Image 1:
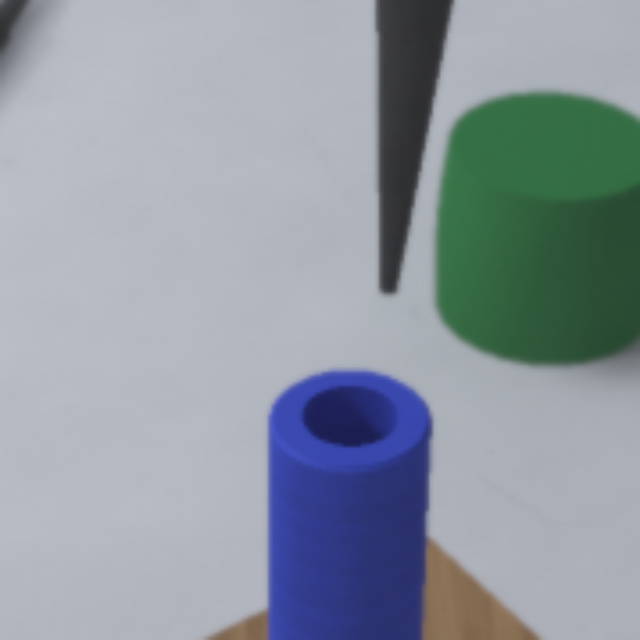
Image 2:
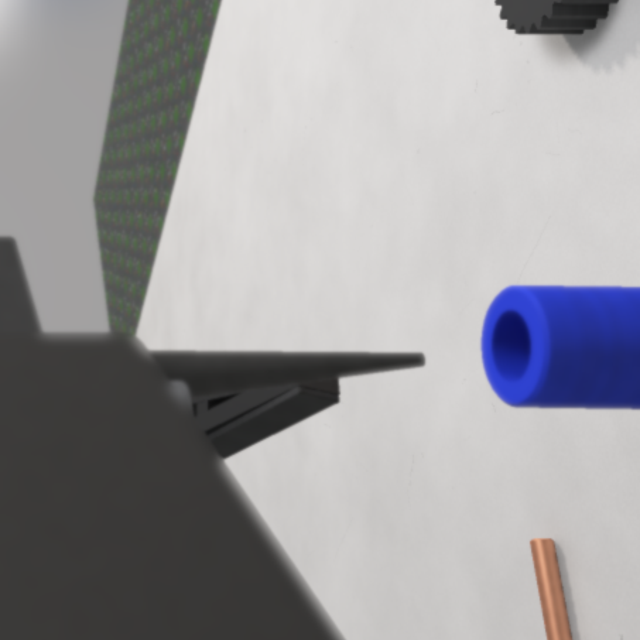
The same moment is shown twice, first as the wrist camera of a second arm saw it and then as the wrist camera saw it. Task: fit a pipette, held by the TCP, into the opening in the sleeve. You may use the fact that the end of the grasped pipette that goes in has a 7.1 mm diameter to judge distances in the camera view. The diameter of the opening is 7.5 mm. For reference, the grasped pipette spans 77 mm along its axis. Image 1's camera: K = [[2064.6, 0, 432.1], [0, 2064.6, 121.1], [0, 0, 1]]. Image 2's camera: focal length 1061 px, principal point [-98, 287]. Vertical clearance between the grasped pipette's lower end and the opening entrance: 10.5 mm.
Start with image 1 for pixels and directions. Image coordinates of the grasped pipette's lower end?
[388, 289]
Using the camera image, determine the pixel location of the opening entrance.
[350, 415]
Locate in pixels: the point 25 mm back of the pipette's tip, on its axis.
[413, 13]
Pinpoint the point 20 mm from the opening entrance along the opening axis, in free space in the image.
[355, 197]
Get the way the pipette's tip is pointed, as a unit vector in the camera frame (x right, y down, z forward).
[-0.08, 0.81, 0.59]
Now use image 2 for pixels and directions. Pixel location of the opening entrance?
[510, 346]
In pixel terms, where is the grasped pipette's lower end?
[422, 359]
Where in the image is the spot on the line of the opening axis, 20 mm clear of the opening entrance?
[316, 343]
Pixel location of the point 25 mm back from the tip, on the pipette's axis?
[171, 375]
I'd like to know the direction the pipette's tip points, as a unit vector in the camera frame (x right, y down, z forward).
[0.99, -0.07, -0.10]
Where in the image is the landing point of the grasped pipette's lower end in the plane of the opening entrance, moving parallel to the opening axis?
[527, 361]
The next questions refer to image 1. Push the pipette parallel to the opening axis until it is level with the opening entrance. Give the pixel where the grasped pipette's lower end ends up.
[384, 399]
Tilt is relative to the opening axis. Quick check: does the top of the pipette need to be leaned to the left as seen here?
Yes.
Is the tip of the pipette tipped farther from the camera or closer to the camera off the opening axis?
farther
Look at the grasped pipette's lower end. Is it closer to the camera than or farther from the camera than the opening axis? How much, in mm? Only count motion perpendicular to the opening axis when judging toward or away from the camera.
farther, 2.1 mm
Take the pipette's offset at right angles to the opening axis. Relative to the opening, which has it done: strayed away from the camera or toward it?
away
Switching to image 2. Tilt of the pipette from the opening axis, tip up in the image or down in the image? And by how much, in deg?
up, 5°
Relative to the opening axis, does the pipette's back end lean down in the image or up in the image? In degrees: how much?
down, 5°
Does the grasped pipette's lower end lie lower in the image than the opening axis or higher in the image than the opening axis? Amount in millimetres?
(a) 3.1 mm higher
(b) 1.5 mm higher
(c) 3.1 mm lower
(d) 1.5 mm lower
d
